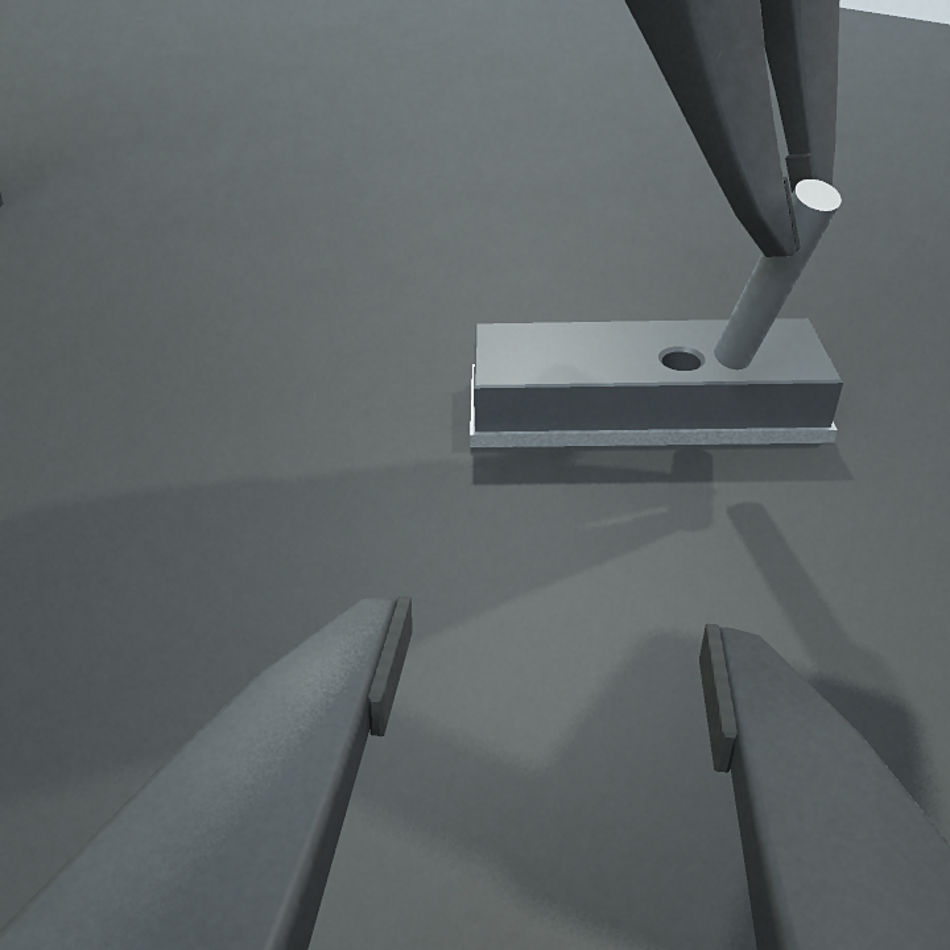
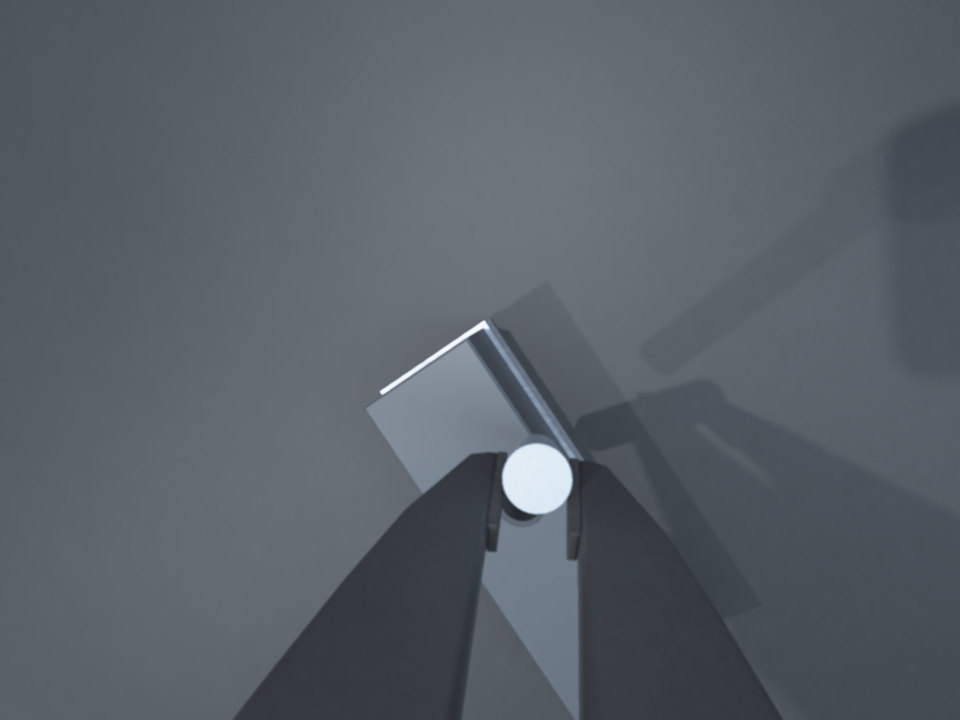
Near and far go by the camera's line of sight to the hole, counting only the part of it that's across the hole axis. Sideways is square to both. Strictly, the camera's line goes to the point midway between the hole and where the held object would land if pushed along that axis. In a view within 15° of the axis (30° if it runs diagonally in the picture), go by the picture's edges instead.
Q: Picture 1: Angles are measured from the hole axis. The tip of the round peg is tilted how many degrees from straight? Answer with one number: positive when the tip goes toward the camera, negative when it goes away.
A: -15°
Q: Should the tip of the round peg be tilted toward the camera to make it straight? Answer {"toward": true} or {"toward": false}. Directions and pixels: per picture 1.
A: {"toward": true}
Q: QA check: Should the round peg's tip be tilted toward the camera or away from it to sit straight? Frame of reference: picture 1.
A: The tip should be tilted 15° toward the camera.
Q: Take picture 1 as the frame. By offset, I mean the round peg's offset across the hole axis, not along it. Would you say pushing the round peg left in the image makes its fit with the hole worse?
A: No
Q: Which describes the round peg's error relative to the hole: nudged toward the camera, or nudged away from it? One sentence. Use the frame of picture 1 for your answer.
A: It's nudged toward the camera.
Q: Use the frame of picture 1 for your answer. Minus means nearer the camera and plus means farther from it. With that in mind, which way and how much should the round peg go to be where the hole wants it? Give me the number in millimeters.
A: +10 mm
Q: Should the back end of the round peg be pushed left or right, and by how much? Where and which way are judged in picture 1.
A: Left, 12°
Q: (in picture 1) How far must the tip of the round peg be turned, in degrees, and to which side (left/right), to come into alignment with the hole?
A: 12 degrees, right
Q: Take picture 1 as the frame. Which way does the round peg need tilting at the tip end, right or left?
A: Right
